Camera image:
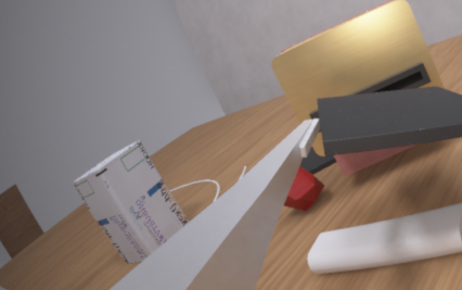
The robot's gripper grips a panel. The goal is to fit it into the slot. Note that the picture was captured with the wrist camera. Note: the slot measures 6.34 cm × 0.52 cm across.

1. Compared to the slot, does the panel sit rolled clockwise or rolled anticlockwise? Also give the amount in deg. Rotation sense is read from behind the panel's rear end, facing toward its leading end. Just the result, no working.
Clockwise, 21 deg
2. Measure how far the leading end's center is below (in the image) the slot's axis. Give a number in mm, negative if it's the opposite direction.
-5
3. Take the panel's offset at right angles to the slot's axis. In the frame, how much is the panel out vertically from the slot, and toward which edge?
5 mm, toward the top edge
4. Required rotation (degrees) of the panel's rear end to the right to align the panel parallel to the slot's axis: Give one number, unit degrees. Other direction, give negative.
-8
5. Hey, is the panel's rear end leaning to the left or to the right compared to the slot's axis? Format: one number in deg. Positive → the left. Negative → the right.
-8
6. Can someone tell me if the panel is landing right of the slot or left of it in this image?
It's landing right of it.
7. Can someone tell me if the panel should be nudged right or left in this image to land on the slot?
It should be nudged left.
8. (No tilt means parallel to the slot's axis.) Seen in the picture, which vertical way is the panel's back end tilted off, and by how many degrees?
Up, 6°
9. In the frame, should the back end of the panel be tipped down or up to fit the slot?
down
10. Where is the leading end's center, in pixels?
(378,96)
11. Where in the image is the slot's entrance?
(369,98)
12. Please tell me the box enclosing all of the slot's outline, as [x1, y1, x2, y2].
[317, 70, 423, 125]
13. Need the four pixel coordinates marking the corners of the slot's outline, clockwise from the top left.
(317,117), (420,70), (423,79), (321,125)
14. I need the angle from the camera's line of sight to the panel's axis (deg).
13 deg
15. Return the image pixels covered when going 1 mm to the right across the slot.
1.8
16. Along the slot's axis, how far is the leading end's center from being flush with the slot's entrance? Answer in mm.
Unclear from nearly end-on: about 0 to 23 mm. A look from the side would help.
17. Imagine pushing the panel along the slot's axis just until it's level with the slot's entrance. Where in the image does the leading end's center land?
(377,89)
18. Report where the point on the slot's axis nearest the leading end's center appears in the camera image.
(370,106)
